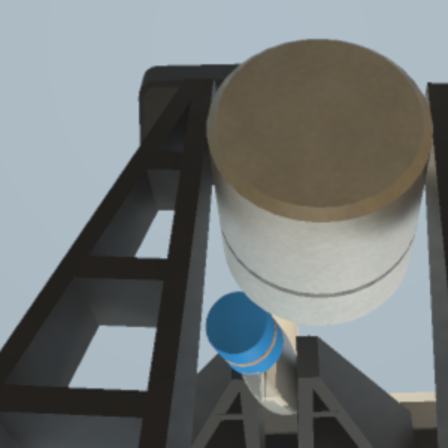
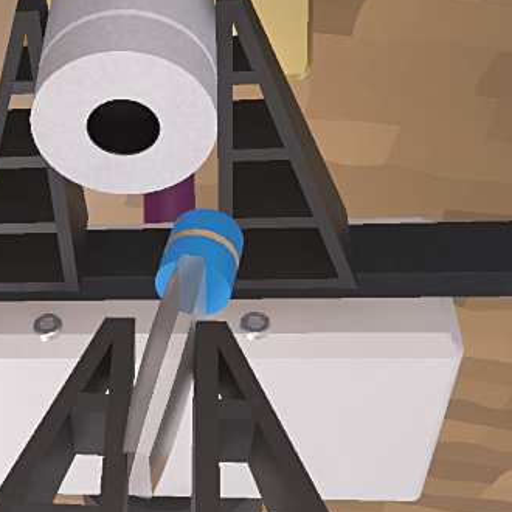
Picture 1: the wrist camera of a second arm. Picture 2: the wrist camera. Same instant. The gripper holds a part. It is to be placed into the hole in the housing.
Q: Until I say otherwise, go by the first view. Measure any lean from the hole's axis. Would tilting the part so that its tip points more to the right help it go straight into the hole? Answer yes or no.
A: yes
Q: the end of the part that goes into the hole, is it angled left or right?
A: left
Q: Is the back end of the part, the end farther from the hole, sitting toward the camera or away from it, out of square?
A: Away from it
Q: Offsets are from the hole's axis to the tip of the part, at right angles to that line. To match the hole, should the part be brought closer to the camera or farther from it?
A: Farther
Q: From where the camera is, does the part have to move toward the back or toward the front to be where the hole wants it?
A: back
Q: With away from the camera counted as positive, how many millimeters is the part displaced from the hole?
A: -4.8 mm
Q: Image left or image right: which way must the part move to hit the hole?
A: Image right
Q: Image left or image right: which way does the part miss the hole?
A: Image left
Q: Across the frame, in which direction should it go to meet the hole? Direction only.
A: right
